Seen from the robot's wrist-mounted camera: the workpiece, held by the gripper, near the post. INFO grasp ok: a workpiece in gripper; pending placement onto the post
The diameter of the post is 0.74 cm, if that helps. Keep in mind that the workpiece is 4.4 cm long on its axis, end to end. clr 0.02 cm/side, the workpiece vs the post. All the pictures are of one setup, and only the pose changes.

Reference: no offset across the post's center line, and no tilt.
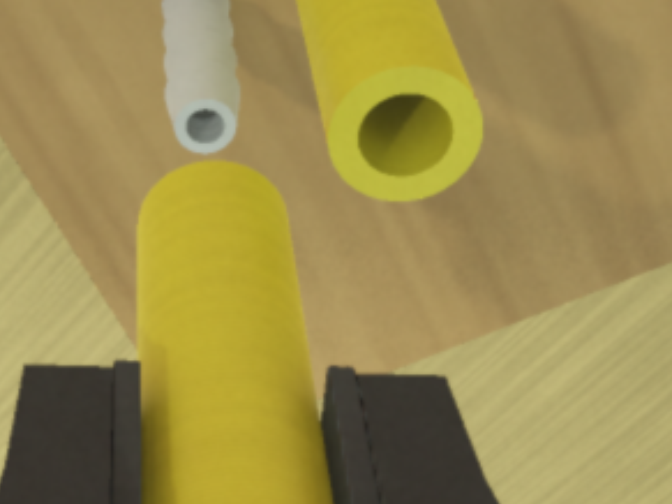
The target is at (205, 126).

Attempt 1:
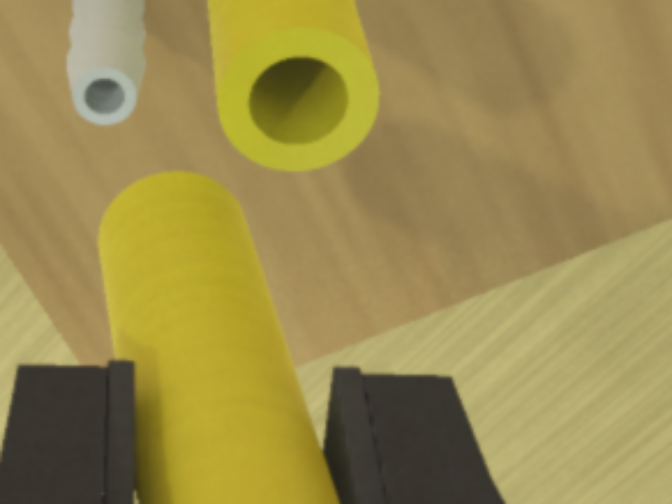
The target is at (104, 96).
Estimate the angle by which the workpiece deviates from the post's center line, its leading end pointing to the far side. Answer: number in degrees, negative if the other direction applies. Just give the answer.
2.5
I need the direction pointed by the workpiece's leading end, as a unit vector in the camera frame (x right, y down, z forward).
[-0.09, -0.48, 0.87]

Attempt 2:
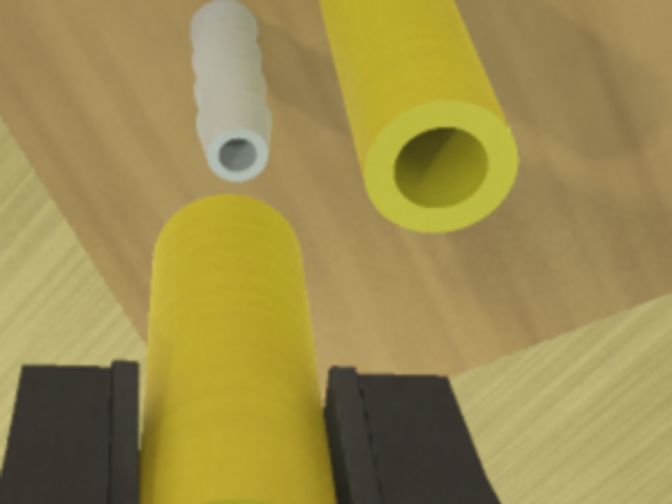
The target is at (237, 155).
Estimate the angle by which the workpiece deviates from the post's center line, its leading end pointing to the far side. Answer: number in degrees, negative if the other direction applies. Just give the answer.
8.0
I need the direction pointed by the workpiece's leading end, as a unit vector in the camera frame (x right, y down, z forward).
[0.05, -0.40, 0.91]

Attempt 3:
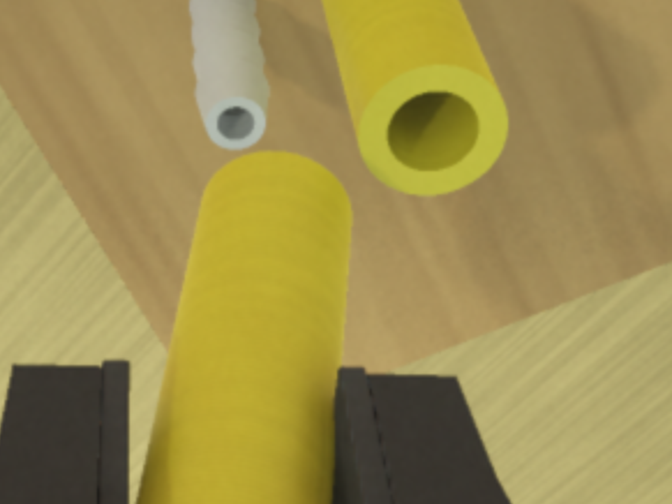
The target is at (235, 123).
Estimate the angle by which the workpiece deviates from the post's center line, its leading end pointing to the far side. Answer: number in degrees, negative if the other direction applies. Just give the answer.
-1.5
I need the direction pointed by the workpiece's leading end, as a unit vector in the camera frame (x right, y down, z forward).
[0.16, -0.56, 0.81]

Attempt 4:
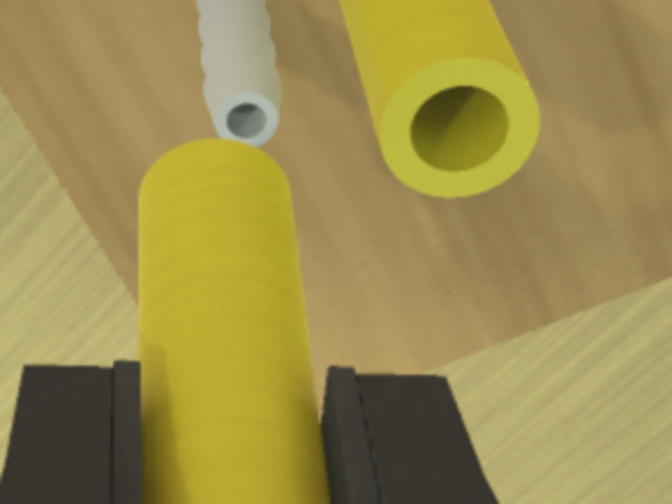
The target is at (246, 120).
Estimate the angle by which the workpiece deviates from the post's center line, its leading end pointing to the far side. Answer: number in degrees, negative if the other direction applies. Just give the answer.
-5.5
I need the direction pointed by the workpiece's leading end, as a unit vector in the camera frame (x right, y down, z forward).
[0.01, -0.60, 0.80]

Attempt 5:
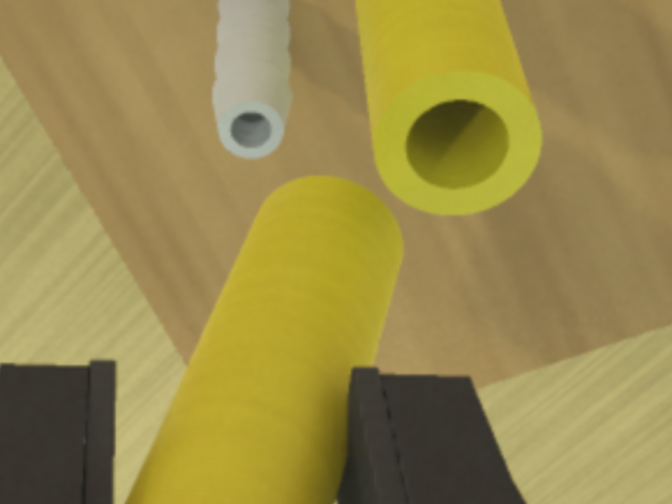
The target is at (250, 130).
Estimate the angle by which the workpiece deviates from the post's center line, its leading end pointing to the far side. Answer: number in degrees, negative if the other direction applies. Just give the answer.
2.4
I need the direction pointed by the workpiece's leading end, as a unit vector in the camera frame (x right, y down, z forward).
[0.29, -0.47, 0.83]

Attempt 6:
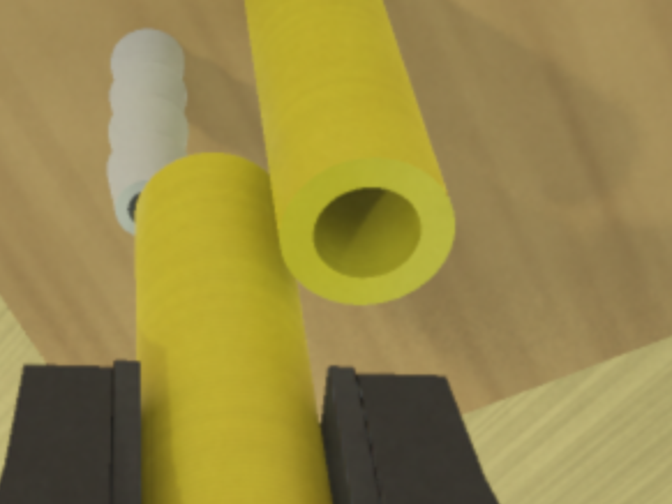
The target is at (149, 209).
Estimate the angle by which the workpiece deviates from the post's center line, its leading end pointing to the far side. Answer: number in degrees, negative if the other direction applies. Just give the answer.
-2.0
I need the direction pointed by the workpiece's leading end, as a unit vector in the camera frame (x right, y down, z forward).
[0.00, -0.55, 0.83]

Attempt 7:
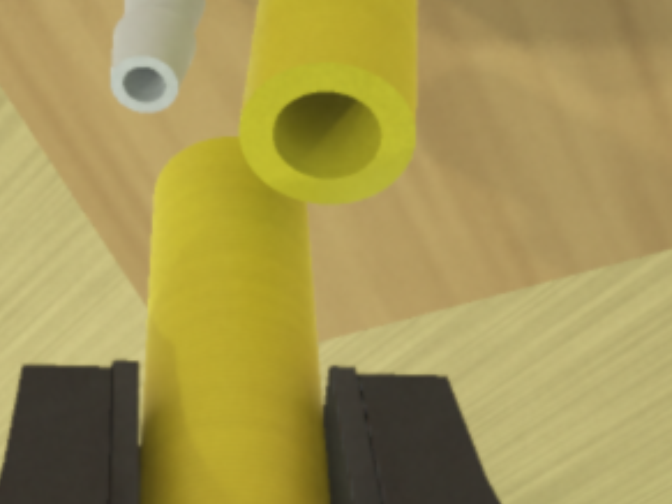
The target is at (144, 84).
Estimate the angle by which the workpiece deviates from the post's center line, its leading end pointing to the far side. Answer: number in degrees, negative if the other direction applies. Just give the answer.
2.4
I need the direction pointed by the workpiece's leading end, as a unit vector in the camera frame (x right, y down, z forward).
[0.05, -0.61, 0.79]
